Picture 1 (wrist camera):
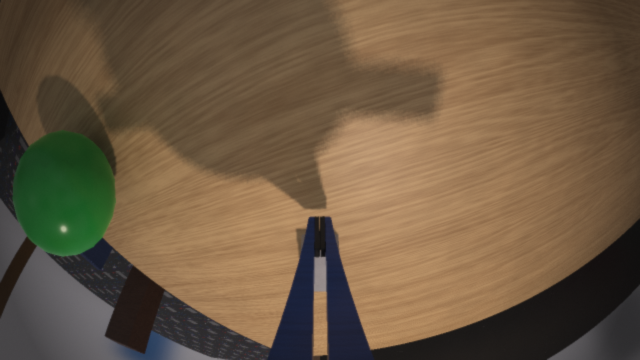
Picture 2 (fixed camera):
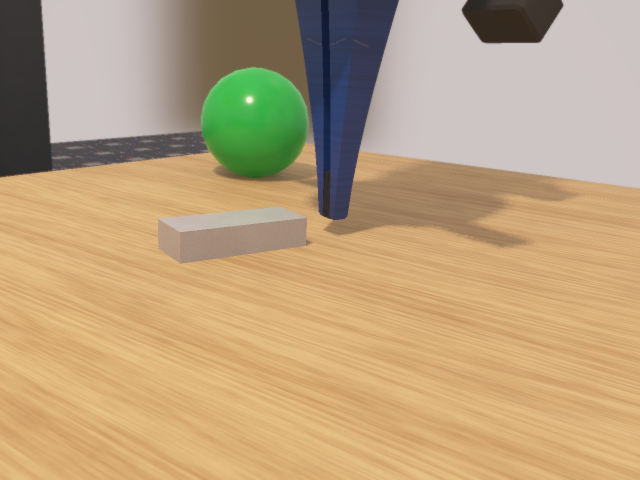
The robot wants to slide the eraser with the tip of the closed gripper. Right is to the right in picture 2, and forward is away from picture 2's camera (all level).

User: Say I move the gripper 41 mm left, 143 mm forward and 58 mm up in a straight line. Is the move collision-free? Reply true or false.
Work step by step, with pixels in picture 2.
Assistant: Path of the gripper's tip: [332, 217] to [267, 67]
Height above the table: 7 mm to 66 mm
After 116 mm, a finger hits the ball at [275, 96].
Answer: false
